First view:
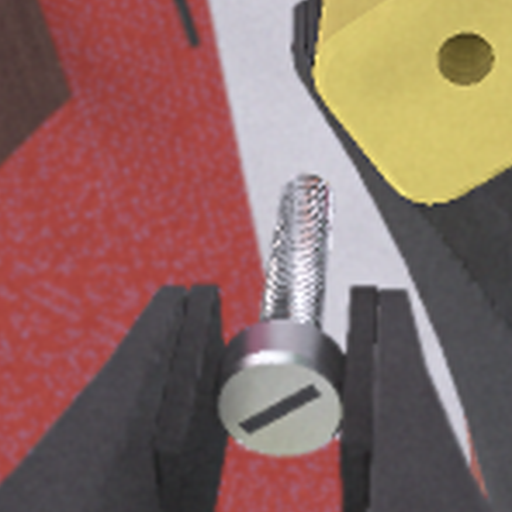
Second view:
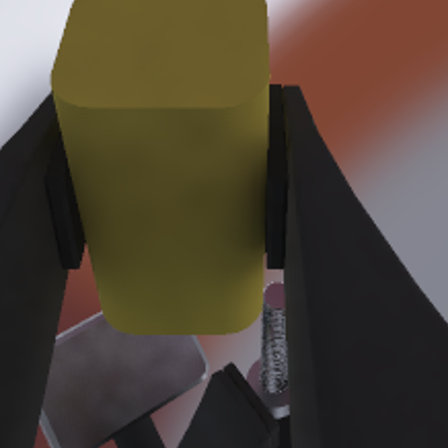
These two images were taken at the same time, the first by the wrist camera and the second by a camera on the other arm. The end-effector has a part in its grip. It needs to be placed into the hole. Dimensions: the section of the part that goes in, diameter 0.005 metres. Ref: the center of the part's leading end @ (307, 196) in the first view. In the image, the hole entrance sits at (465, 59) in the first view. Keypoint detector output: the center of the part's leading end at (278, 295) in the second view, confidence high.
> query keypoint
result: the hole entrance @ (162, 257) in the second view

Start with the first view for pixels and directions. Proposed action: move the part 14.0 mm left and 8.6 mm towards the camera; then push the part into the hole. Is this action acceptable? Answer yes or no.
No. That move goes the wrong way. Move the part 14.0 mm right and 8.6 mm towards the camera. Then slide it straight in.
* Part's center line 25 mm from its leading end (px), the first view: (285, 367)
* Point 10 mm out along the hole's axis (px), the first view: (470, 107)
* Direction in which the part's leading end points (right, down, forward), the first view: [0.01, -0.58, 0.82]
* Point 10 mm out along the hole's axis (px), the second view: (167, 298)
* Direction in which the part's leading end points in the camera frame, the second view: [0.00, -0.75, -0.67]
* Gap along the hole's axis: 11.2 mm
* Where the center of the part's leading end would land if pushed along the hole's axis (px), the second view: (281, 249)
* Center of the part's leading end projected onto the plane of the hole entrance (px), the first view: (314, 138)
